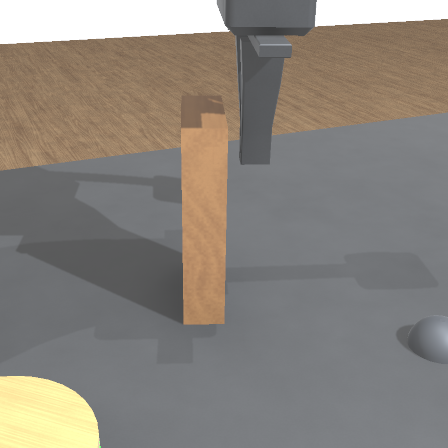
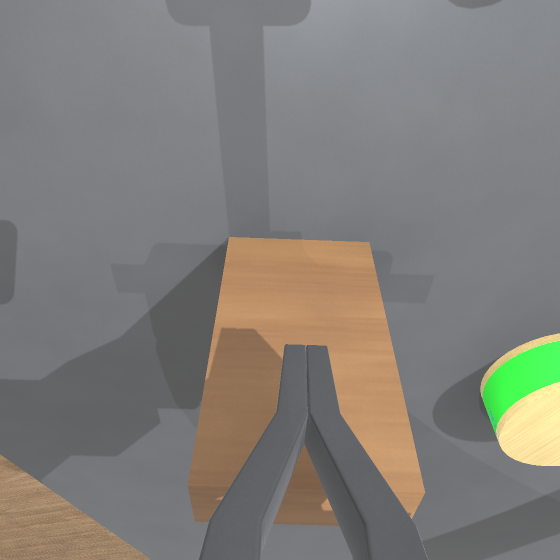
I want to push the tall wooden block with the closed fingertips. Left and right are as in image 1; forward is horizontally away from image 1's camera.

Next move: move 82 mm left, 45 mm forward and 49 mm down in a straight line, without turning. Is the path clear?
No
